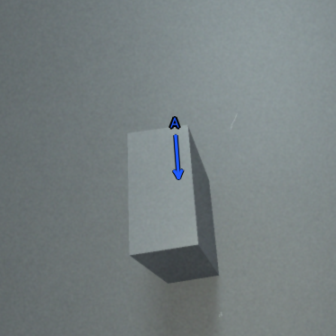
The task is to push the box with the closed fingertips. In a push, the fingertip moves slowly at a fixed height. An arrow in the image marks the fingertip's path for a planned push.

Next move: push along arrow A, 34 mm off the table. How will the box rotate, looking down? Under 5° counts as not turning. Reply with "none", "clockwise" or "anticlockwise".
none
